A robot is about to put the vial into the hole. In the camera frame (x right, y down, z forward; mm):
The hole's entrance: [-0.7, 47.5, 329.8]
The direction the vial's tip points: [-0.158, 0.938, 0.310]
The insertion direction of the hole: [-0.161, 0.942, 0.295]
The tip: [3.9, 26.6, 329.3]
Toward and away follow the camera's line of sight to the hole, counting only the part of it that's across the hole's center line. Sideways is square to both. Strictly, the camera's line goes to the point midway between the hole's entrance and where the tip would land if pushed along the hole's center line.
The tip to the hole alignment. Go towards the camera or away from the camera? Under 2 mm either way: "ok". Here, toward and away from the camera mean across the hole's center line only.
towards
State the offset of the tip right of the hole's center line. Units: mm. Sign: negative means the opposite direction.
+1
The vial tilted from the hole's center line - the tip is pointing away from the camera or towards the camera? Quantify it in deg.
1 degree away
